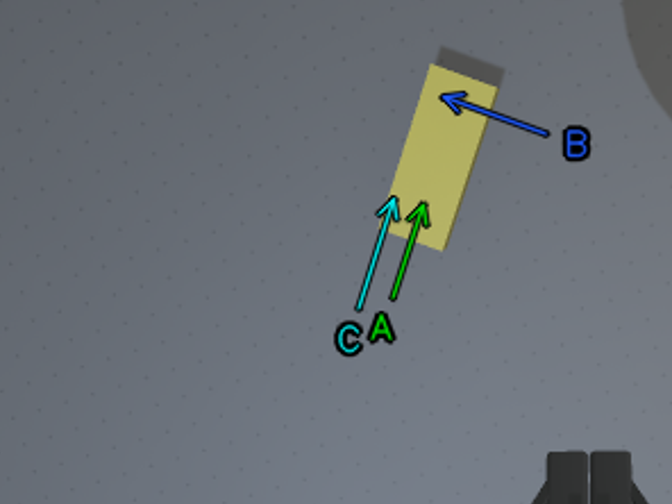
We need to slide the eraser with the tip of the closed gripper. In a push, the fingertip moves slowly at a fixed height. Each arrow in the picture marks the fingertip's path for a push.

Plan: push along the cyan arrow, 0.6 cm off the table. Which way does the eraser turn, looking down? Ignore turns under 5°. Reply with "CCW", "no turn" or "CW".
CW
